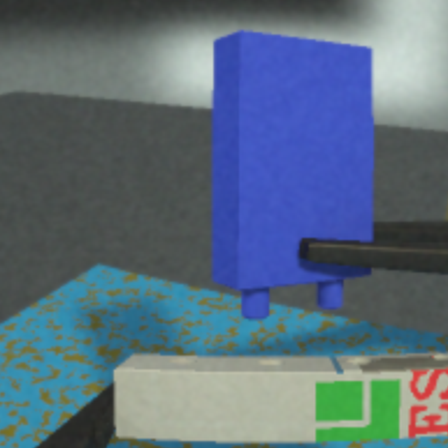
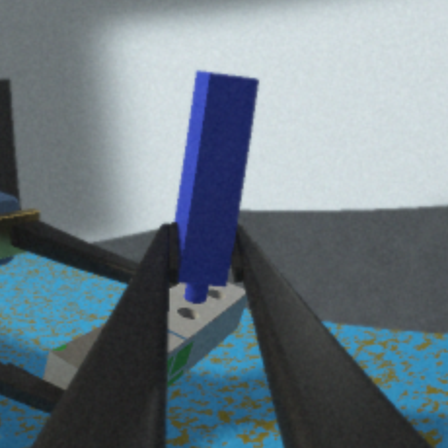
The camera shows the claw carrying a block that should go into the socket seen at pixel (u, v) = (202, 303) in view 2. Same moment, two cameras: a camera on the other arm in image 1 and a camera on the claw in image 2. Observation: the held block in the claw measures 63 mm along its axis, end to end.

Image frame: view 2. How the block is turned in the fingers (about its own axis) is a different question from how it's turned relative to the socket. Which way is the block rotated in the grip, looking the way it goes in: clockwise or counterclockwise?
counterclockwise
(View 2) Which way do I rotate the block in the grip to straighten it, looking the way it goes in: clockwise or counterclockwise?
clockwise
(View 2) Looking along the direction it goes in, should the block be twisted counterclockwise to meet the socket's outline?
No.
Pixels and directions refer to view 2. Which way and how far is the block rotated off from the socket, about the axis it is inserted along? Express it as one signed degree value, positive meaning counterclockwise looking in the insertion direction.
+31°
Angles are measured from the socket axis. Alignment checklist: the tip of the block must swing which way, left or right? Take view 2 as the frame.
left
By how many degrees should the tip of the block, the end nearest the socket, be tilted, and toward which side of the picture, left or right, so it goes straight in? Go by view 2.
7° to the left
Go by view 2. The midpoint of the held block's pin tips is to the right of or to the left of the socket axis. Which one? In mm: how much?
Left, 4.8 mm
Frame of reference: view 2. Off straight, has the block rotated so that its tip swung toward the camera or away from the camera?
Toward the camera
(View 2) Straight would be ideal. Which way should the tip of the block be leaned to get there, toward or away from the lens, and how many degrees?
Away from the lens, 2°
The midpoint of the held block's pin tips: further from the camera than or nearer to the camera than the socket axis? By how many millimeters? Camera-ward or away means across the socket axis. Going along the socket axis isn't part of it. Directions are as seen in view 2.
Nearer, 14.9 mm
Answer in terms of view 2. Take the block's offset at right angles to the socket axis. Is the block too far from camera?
No
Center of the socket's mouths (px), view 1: (226, 361)
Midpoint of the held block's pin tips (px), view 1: (293, 312)
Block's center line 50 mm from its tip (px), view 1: (295, 98)
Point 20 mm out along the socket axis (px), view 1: (226, 278)
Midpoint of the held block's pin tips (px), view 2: (191, 286)
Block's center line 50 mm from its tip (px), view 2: (217, 120)
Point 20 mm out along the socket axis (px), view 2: (219, 249)
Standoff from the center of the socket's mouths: 11.9 mm
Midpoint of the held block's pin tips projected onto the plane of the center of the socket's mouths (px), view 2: (181, 319)
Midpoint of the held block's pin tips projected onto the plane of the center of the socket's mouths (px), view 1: (293, 361)
